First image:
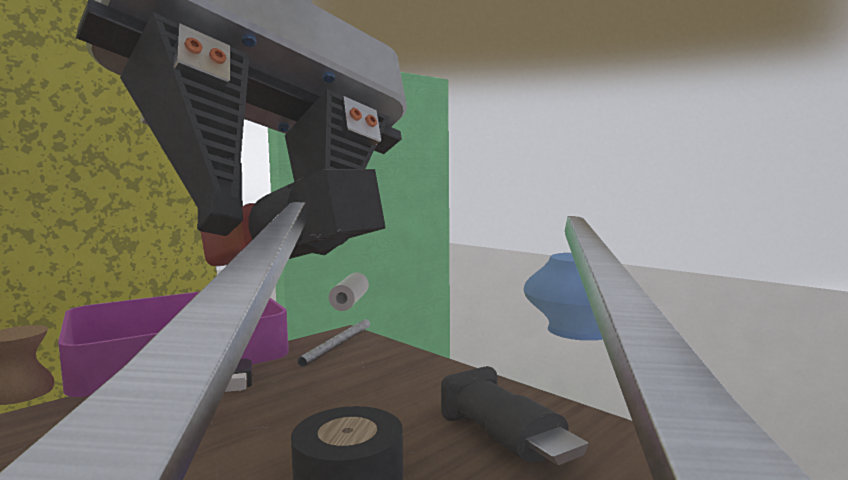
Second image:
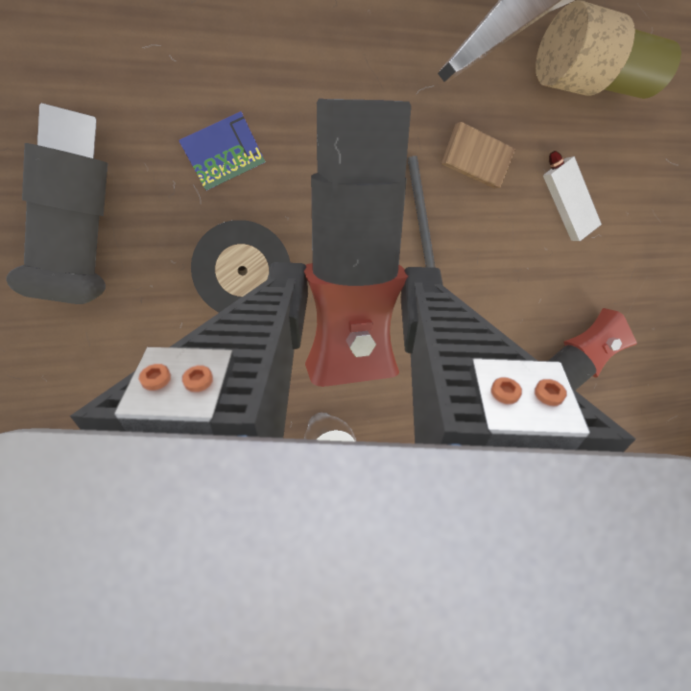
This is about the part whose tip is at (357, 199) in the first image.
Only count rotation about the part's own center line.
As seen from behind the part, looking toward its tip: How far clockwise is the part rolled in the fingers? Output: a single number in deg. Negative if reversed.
17

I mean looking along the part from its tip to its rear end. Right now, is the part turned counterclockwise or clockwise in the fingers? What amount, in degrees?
counterclockwise, 17°

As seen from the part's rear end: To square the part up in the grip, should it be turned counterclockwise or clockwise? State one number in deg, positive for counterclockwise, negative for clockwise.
17

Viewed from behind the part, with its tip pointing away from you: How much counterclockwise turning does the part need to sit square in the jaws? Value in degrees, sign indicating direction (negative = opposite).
17
